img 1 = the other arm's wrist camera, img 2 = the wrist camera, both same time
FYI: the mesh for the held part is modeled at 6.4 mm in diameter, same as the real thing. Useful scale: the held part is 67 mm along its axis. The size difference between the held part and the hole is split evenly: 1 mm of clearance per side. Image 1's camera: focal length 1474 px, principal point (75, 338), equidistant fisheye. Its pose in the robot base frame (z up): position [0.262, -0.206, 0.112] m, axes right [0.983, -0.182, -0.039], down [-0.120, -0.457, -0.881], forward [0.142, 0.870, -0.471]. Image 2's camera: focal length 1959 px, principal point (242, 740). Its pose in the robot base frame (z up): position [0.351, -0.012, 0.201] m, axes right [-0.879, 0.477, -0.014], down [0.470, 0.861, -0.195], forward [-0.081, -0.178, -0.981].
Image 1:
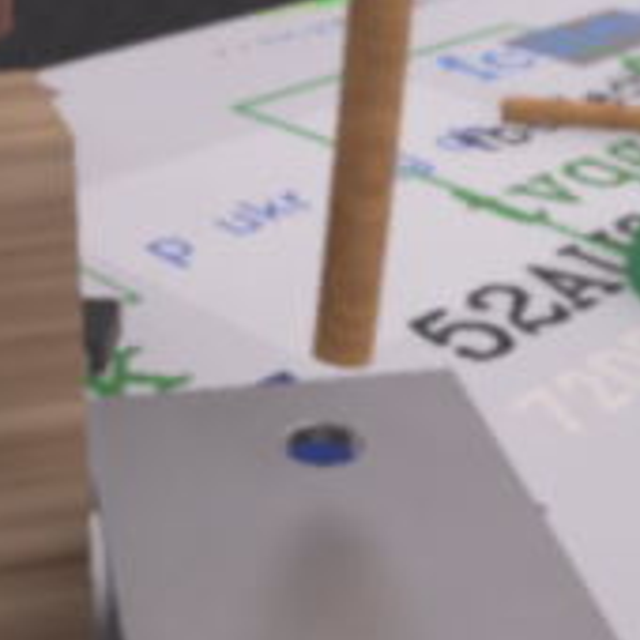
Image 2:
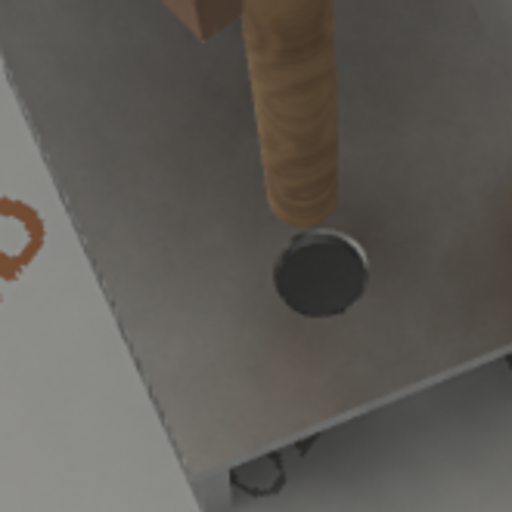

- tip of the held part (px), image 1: (342, 357)
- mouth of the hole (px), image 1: (322, 443)
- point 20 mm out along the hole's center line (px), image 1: (330, 274)
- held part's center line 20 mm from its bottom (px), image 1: (364, 165)
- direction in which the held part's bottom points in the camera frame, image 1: [-0.06, 0.94, 0.34]
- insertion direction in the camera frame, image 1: [0.04, 0.88, 0.47]
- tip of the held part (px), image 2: (303, 192)
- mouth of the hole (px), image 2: (321, 273)
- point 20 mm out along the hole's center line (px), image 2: (327, 172)
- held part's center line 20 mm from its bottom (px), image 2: (296, 115)
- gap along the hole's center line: 11.9 mm
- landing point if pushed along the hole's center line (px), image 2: (301, 251)
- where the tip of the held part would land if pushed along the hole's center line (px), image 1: (336, 456)

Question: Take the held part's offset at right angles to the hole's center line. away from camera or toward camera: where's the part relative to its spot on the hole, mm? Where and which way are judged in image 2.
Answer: away from camera, 2.1 mm

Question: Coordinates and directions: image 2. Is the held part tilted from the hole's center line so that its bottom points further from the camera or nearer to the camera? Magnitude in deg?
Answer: further, 10 degrees

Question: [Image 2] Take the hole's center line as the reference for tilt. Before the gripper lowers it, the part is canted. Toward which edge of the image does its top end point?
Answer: Left

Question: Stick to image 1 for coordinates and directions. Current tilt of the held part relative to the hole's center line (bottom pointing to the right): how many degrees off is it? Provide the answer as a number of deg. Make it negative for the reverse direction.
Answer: -4

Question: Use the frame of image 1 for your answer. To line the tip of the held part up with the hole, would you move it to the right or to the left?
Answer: left

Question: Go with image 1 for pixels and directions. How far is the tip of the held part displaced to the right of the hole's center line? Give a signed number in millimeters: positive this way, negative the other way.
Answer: 1.6
